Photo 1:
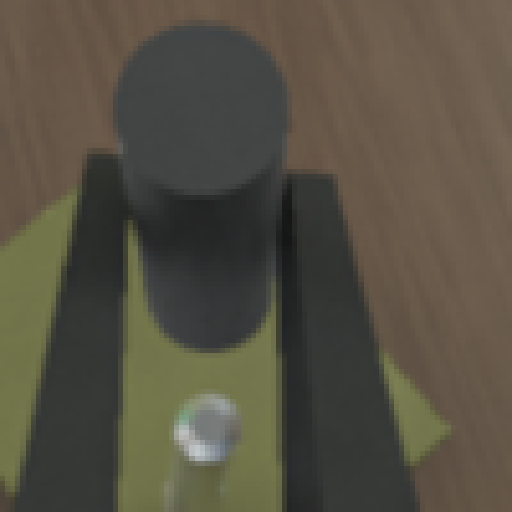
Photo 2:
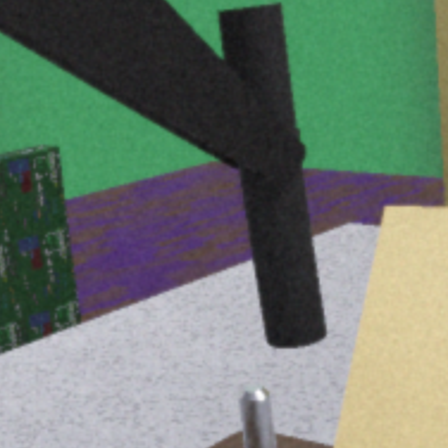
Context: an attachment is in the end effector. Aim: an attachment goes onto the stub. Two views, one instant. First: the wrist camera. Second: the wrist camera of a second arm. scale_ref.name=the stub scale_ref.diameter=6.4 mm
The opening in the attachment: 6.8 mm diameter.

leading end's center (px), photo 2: [297, 338]
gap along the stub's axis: 7 mm
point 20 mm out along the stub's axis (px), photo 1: [217, 386]
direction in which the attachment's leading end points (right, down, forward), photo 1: [0.01, 0.39, 0.92]
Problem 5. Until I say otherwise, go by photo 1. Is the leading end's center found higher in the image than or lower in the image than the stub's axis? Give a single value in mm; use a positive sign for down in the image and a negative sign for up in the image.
-12
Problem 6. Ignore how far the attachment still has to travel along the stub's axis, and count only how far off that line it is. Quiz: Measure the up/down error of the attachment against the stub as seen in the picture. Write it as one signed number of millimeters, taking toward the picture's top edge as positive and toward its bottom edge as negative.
+12 mm
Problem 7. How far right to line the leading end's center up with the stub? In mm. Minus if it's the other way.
0
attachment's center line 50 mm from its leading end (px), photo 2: [260, 92]
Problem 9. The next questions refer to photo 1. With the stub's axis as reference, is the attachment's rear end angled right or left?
left
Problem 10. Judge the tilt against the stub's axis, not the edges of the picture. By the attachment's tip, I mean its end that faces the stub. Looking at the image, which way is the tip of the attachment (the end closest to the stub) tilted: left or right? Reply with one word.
right
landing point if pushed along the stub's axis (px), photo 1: [207, 305]
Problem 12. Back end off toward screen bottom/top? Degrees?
Toward screen bottom, 2.4°
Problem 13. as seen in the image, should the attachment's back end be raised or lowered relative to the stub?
it should be raised.
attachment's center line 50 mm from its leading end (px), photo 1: [203, 164]
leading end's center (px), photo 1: [210, 288]
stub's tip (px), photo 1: [209, 425]
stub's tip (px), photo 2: [253, 388]
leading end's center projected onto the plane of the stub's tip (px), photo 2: [300, 371]
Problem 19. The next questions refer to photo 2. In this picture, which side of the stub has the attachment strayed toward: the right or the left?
It has strayed toward the right.
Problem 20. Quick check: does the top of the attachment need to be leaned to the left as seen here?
No.
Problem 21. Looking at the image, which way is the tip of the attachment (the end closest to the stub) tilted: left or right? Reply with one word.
right
